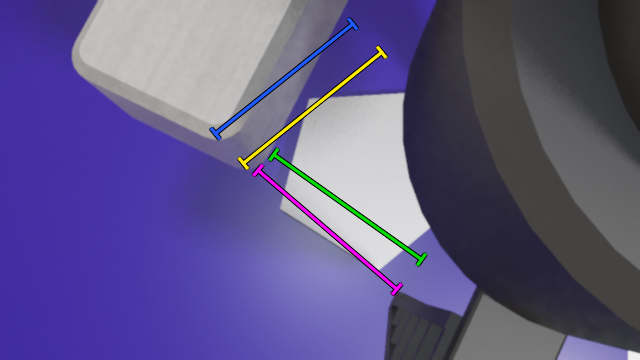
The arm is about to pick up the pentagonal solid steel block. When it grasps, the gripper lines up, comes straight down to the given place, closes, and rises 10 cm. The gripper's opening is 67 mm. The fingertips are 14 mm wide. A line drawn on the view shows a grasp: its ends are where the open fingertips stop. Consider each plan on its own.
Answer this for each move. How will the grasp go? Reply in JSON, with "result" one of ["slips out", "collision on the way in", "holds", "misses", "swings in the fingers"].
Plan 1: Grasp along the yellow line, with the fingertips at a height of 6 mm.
{"result": "slips out"}
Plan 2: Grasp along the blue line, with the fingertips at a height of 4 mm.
{"result": "misses"}
